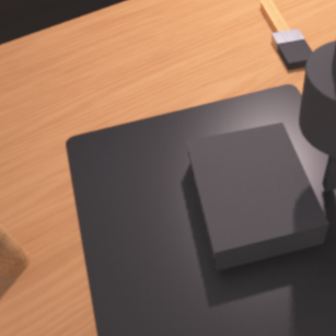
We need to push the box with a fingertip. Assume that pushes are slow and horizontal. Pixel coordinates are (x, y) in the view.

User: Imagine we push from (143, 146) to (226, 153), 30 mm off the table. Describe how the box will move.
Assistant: It slides, and turns clockwise by about 20° (seen from above).
